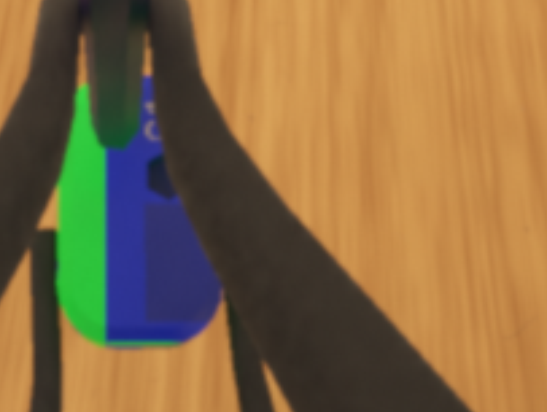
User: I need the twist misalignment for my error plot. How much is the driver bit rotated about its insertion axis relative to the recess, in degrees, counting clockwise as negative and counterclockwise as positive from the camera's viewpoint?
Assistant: 22°
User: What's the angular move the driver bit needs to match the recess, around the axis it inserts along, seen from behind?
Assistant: 22 degrees clockwise
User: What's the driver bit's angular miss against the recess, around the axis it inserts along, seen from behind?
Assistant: 22 degrees counterclockwise
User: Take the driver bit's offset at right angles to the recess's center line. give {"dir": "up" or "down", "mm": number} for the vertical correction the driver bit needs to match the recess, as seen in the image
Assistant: {"dir": "down", "mm": 4}
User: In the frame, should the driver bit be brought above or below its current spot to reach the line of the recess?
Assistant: Below
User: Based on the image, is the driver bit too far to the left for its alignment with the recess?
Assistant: Yes
